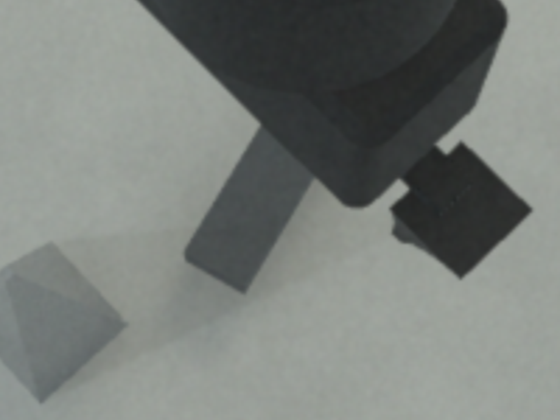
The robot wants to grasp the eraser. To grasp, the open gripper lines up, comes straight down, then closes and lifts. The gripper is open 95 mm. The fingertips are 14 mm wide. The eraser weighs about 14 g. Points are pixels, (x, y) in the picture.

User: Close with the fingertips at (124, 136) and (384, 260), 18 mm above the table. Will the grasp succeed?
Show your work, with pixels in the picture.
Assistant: Way in: clear.
Between the pads: nothing. They close 5 mm short of it.
Answer: No
